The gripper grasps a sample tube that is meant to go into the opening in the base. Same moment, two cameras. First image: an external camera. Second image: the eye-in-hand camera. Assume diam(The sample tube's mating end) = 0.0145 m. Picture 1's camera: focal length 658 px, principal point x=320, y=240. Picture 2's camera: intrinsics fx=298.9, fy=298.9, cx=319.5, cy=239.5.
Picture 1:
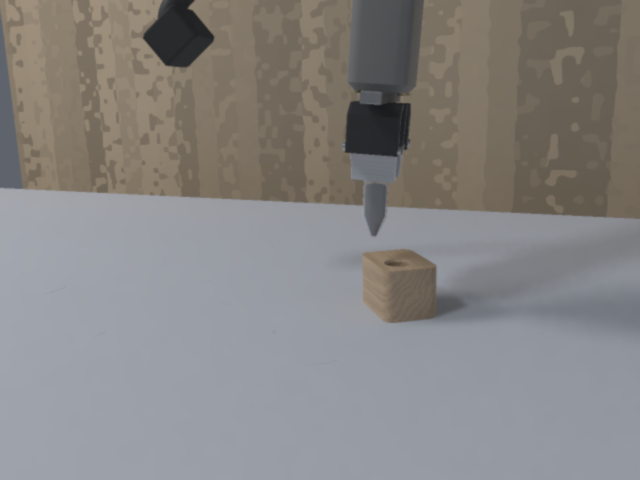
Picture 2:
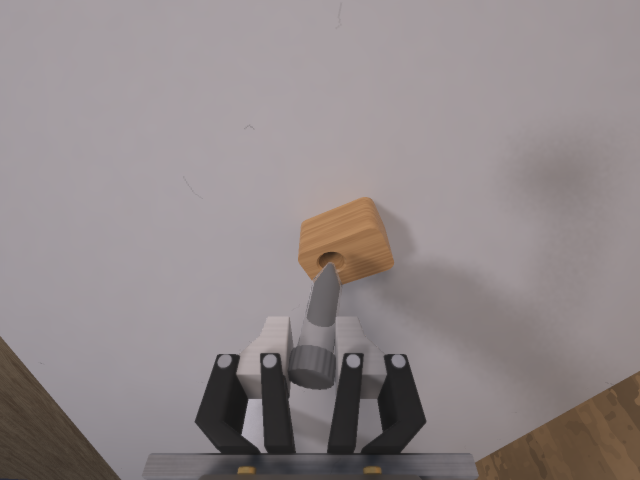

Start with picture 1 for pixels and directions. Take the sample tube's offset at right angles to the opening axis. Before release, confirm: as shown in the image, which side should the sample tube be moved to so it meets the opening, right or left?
Right
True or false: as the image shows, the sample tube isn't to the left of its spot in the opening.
False
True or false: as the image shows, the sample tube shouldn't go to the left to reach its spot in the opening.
True
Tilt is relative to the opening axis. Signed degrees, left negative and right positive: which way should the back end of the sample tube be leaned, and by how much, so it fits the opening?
-3°
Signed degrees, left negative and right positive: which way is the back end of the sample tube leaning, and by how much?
+3°
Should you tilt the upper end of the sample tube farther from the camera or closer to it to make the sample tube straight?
farther
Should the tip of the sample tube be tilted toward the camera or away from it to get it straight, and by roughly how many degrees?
Toward the camera, 10°
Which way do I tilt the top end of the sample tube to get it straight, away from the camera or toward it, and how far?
Away from the camera, 10 degrees
